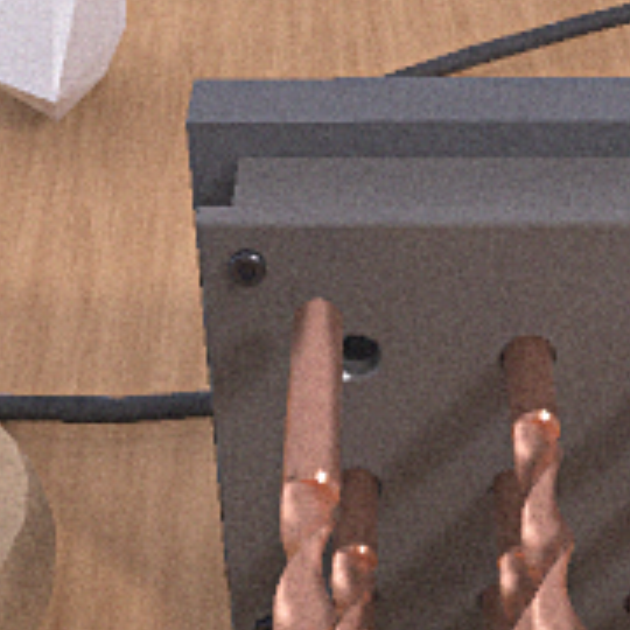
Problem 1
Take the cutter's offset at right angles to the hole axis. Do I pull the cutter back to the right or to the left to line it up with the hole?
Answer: right
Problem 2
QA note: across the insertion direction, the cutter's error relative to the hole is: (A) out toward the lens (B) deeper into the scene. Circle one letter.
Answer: A
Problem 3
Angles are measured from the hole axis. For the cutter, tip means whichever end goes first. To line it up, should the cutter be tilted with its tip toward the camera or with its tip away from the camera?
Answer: Tilt it 4° with its tip toward the camera.
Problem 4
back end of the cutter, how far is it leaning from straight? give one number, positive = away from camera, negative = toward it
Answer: -4°
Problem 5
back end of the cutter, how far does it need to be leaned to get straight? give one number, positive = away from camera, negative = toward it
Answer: +4°
